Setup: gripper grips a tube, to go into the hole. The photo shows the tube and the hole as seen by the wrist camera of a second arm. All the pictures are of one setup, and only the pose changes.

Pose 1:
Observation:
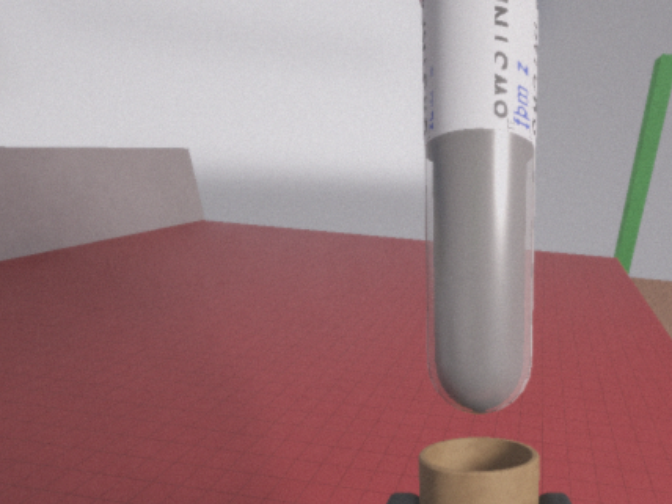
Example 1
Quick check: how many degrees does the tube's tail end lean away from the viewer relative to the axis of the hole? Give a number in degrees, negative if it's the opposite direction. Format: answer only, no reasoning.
0

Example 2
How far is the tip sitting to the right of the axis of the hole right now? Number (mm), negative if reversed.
+0.1

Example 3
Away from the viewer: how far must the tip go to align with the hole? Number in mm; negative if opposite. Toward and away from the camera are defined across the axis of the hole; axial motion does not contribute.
+0.5

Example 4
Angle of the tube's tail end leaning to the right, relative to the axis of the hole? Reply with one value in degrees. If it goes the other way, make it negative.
0

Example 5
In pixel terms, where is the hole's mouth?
x=478, y=452

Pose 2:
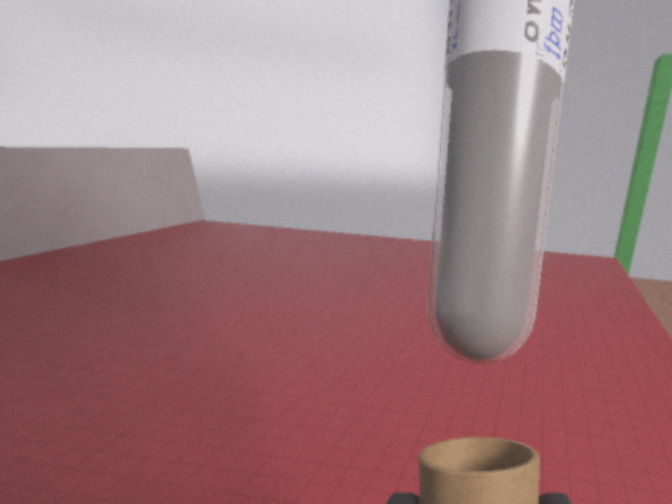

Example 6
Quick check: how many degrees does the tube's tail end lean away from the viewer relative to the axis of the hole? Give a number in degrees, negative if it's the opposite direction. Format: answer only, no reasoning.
-4

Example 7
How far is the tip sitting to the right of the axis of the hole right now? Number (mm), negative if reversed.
-0.6

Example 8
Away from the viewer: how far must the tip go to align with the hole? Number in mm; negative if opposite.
+1.8

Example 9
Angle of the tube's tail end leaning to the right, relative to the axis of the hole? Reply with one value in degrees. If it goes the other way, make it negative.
+6

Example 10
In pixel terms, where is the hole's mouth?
x=478, y=452

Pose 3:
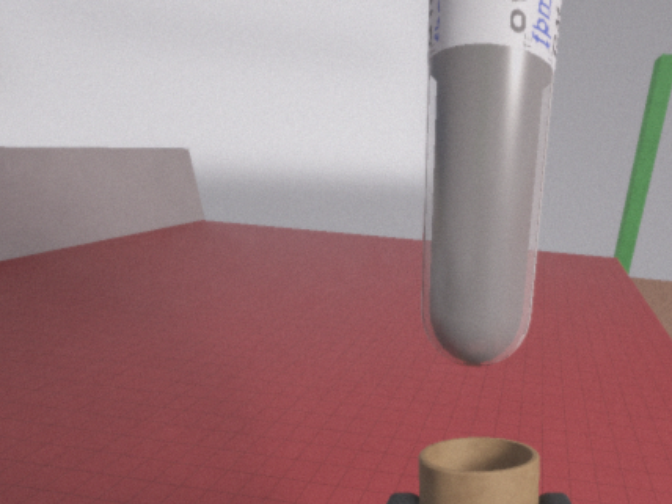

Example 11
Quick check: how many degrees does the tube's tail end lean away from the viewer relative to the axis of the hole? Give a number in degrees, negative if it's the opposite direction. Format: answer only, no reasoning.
-8

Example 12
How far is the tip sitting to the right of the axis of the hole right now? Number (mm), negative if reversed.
-1.4

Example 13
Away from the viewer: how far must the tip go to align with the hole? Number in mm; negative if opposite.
+2.1

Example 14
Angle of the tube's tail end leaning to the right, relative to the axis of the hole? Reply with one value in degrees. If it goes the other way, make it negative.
+4

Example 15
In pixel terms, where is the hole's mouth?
x=478, y=452

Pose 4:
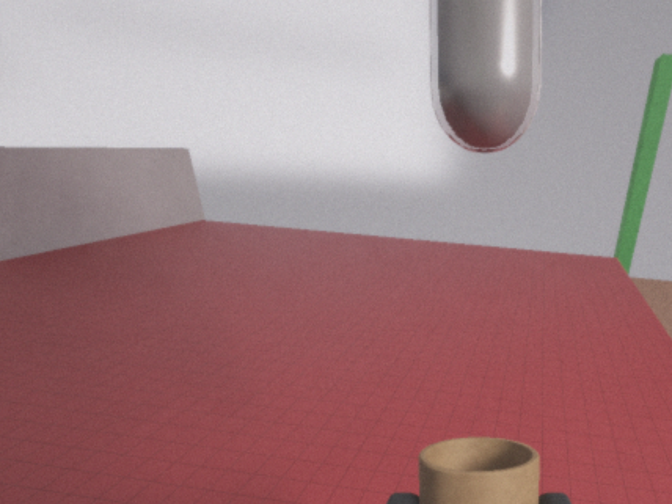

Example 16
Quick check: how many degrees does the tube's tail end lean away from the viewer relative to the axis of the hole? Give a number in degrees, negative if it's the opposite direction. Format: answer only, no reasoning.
0

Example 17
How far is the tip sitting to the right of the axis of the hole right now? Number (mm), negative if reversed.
+1.3

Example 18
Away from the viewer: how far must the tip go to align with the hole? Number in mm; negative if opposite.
-1.7

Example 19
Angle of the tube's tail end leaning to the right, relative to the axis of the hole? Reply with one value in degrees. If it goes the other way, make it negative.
0

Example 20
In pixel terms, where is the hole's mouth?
x=478, y=452

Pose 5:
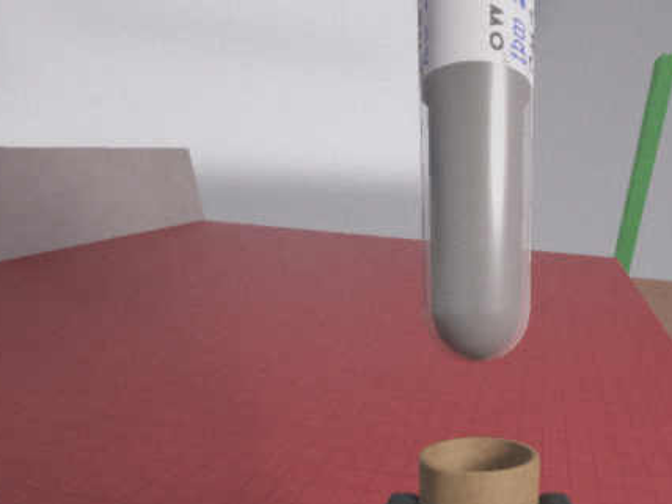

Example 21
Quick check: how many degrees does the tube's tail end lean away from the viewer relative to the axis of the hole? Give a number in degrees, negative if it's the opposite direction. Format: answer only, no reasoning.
0

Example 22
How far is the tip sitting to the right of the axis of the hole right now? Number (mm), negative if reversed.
-0.5

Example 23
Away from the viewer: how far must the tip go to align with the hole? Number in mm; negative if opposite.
+0.6

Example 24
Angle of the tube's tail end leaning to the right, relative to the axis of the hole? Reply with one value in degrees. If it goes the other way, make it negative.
0

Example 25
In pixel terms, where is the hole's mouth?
x=478, y=452

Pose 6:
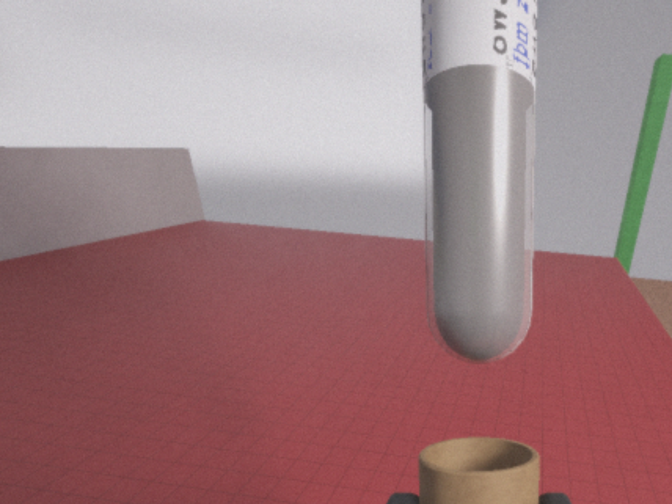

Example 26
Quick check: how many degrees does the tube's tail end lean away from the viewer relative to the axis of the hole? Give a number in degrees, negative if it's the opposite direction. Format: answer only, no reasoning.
0

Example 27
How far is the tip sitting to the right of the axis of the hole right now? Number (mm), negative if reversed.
0.0

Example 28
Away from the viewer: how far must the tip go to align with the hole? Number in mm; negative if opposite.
0.0

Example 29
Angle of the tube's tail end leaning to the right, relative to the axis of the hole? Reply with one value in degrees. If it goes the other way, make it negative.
0

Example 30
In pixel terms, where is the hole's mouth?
x=478, y=452
